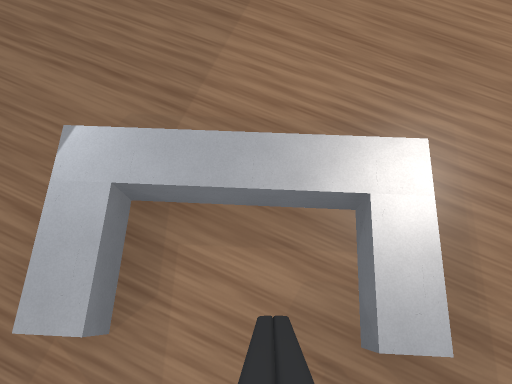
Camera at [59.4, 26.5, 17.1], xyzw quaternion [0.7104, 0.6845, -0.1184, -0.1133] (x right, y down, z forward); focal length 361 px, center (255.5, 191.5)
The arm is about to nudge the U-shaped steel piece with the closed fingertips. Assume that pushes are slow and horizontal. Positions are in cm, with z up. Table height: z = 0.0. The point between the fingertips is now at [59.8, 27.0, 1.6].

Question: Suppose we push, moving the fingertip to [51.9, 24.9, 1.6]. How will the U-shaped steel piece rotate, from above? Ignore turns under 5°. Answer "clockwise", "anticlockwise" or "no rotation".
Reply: no rotation
